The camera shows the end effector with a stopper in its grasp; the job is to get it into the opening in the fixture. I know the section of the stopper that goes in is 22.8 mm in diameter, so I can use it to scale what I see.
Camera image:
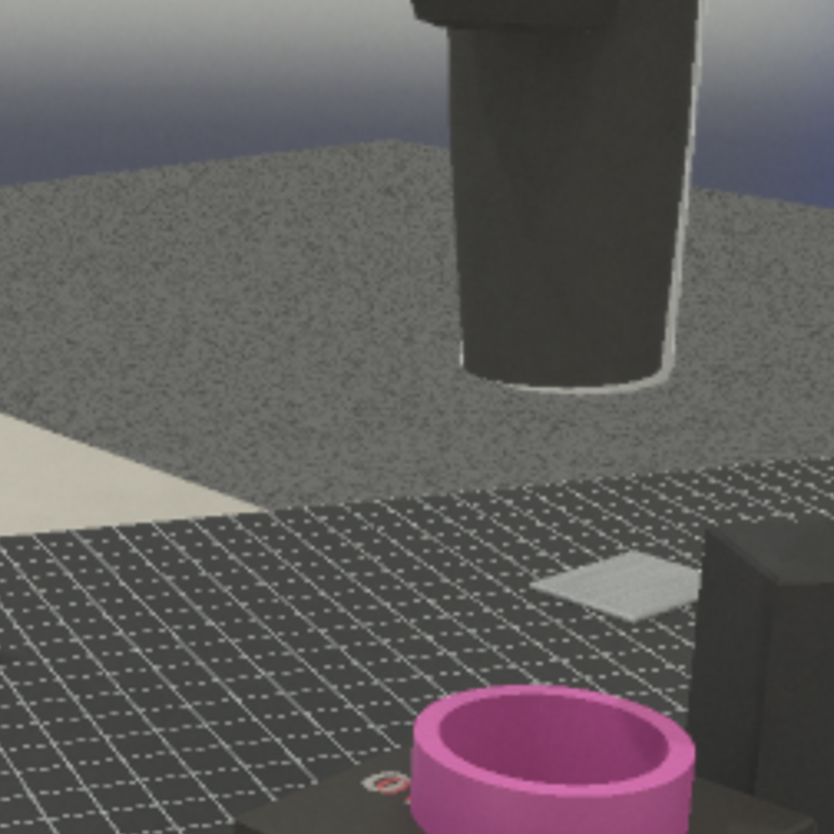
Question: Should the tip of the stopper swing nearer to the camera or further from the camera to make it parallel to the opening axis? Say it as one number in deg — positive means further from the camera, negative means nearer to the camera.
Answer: 1
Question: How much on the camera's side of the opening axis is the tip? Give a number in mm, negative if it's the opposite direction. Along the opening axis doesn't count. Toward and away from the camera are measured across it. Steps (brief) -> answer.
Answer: Tip at (561, 365), opening at (552, 737)
Gap along the axis ≈ 38.2 mm
Pushed straight in, it lands at (535, 713)
Its miss has a component of 22.2 px further from the camera
Scale that way ≈ 3.69 px/mm
Offset = 22.2 / 3.69 = 6.0 mm
Answer: -6.0
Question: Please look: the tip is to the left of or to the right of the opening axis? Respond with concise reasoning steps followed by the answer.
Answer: Tip at (561, 365), opening at (552, 737)
Gap along the axis ≈ 38.2 mm
Pushed straight in, it lands at (535, 713)
Its miss has a component of 18.6 px to the left
Scale that way ≈ 9.72 px/mm
Offset = 18.6 / 9.72 = 1.9 mm
Answer: left
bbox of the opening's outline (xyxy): [438, 694, 669, 785]
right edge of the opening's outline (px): (669, 747)
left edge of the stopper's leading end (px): (463, 364)
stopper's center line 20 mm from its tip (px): (566, 167)
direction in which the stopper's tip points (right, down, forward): [0.04, 0.95, 0.29]
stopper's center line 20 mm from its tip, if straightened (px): (575, 167)
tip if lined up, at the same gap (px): (579, 381)
